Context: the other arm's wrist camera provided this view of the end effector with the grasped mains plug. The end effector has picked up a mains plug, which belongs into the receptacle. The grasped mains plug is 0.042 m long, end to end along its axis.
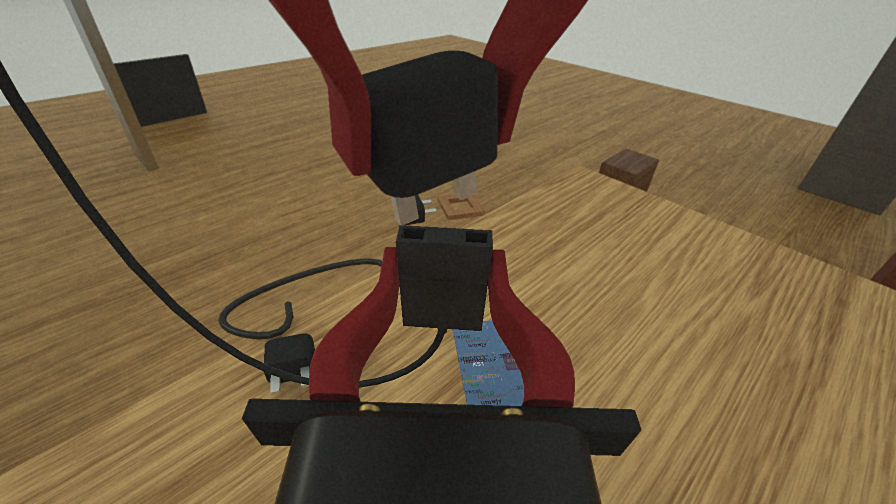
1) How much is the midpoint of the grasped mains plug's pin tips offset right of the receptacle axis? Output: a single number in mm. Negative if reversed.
-2.7
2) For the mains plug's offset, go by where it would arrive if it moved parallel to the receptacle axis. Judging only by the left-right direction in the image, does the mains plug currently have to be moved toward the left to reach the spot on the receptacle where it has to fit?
No
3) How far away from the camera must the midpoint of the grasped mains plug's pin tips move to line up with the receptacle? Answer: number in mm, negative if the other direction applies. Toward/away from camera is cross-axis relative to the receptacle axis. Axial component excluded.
-0.4
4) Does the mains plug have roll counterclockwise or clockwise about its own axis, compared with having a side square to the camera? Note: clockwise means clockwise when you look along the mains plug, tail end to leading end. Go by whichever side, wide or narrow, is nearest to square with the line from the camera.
counterclockwise
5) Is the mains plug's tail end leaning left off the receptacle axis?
yes
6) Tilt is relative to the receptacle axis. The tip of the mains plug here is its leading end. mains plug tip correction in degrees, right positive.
-6
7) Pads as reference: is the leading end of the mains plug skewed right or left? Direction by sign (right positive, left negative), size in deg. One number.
9
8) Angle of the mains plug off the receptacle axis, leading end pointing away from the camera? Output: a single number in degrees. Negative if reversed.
0
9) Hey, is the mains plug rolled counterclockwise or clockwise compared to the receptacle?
counterclockwise
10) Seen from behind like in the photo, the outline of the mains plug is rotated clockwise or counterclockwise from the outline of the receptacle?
counterclockwise
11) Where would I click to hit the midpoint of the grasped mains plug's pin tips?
(437, 207)
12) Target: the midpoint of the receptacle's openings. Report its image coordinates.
(444, 235)
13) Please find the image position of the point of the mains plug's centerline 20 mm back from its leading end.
(430, 152)
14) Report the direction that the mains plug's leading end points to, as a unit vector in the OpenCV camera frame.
[0.10, 0.73, 0.68]
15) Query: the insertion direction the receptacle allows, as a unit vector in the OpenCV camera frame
[-0.01, 0.72, 0.69]
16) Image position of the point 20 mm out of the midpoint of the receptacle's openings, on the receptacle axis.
(446, 186)
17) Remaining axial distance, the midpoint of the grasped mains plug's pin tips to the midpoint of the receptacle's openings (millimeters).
11.6 mm
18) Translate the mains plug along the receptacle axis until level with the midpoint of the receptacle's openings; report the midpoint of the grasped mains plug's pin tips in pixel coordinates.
(437, 234)
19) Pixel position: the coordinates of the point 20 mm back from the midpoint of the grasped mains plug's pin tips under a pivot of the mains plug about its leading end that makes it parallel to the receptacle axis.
(437, 152)
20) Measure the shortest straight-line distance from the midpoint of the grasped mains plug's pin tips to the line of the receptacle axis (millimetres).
2.7 mm
